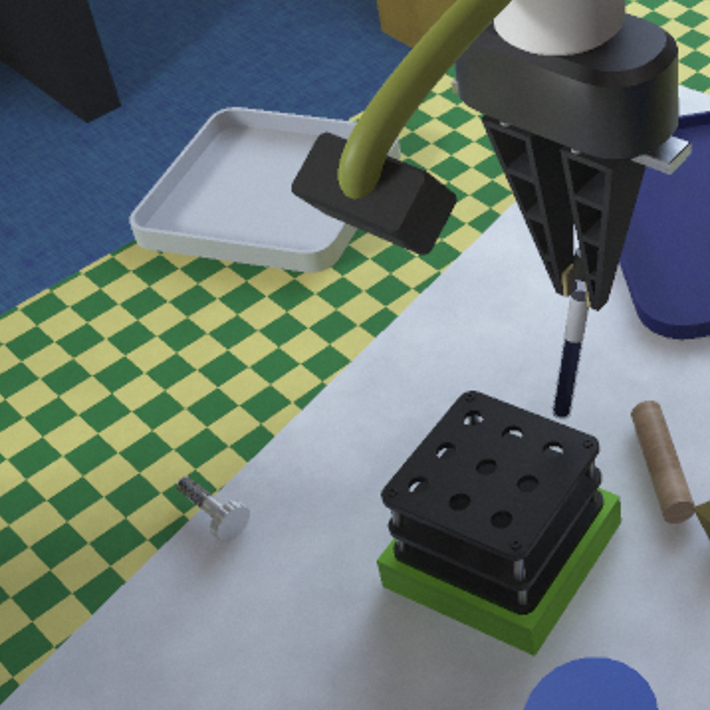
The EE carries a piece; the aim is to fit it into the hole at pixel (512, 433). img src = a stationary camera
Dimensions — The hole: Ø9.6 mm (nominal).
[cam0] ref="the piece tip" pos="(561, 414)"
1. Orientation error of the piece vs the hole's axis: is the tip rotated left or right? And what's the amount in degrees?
12° left
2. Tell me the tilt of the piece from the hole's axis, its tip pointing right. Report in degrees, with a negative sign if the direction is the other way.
-12
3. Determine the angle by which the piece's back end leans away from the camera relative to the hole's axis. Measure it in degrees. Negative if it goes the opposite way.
+8
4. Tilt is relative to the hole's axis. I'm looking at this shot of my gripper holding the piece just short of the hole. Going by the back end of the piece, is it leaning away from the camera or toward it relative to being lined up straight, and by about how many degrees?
Away from the camera, 8°
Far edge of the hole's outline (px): (511, 425)
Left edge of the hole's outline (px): (502, 434)
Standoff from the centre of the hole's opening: 11.7 mm
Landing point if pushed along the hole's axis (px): (562, 431)
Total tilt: 15°
